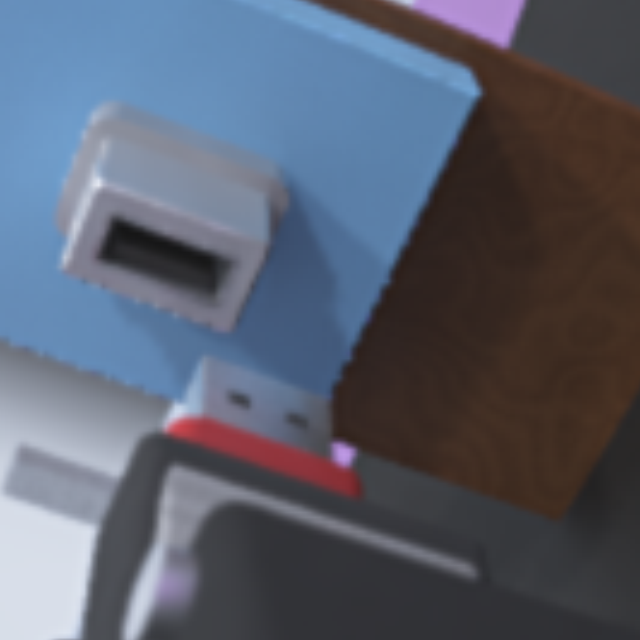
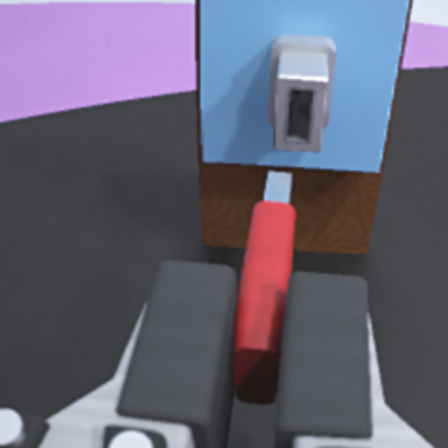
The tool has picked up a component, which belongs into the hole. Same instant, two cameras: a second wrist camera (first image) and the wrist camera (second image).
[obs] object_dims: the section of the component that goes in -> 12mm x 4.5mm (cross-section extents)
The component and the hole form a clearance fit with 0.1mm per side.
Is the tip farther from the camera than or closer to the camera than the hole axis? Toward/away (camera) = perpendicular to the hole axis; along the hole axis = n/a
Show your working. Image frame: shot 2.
Shot 2: tip at x=279, y=196, hole at x=299, y=116
Shot 1: tip at x=258, y=396, hole at x=165, y=260
Let g be the gap along the axis, d the offset away from shot 2's camera, and s the offset to the right in shot 2
s ≈ -3.3 mm
In shot 2 it looks 15.9 mm out along the axis: 0.49 g + 0.87 d + 0.02 s = 15.9
In shot 1 it looks 9.5 mm across the axis (right is positive): 0.97 d + 0.25 s = 9.5
Solving: g = 13.7 mm, d = 10.6 mm
So: farther
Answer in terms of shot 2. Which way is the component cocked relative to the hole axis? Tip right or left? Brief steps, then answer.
Tip at x=279, y=196
30 mm back along its center line: x=263, y=310
If it were straight, that would be at x=271, y=310
The difference has a component of 8.4 px left
At about 6.29 px/mm, that's 8.4 / 6.29 = 1.3 mm
Its back end leans asin(1.3 / 30) = 2° that way, so its tip points right
So: right
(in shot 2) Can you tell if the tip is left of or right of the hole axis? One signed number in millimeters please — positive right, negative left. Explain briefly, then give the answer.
Tip at x=279, y=196, hole at x=299, y=116
Gap along the axis ≈ 13.9 mm
Pushed straight in, it lands at x=281, y=158
Its miss has a component of 15.5 px left
Scale that way ≈ 4.72 px/mm
Offset = 15.5 / 4.72 = 3.3 mm
So: -3.3
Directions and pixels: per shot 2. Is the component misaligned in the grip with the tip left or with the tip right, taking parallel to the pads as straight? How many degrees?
0°
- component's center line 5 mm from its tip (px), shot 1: x=258, y=426
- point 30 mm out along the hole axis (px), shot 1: x=147, y=418
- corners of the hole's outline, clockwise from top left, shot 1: x=112, y=215, x=235, y=261, x=216, y=303, x=95, y=259
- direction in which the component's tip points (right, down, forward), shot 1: [0.00, -0.51, 0.86]
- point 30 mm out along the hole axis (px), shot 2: x=296, y=205
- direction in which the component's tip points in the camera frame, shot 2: [0.00, -0.64, 0.77]
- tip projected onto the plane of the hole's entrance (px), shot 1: x=256, y=326
